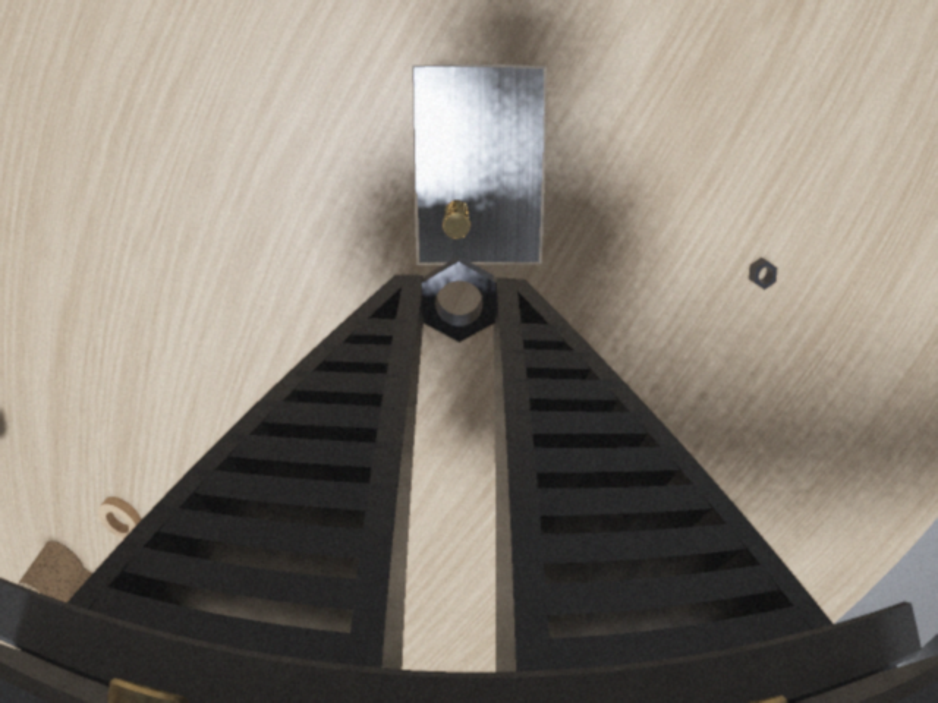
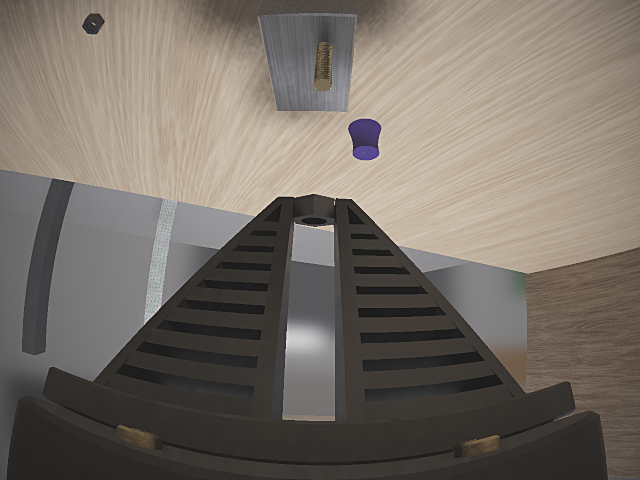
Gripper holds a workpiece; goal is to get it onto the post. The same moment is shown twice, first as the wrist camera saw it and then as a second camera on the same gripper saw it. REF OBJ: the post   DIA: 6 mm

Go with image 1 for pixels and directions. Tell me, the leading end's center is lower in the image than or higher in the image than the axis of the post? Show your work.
Leading end at [459, 293], post at [456, 226]
Gap along the axis ≈ 42.0 mm
Pushed straight on, it lands at [458, 232]
Its miss has a component of 6.6 px down in the image
Scale that way ≈ 4.44 px/mm
Offset = 6.6 / 4.44 = 1.5 mm
So: lower
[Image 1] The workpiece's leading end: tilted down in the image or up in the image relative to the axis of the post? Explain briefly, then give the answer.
Leading end at [459, 293]
10 mm back along its center line: [458, 314]
If it were straight, that would be at [459, 319]
The difference has a component of 5.5 px up in the image
At about 7.56 px/mm, that's 5.5 / 7.56 = 0.7 mm
Its tail end leans asin(0.7 / 10) = 4° that way, so its leading end points down in the image
So: down
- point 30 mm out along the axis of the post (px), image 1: [456, 261]
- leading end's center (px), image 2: [314, 201]
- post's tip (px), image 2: [322, 85]
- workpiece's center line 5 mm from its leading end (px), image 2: [314, 220]
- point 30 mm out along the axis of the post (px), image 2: [318, 162]
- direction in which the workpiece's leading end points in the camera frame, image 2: [0.03, -0.98, 0.21]
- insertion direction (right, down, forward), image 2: [0.04, -0.96, 0.28]
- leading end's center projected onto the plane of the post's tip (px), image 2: [321, 82]
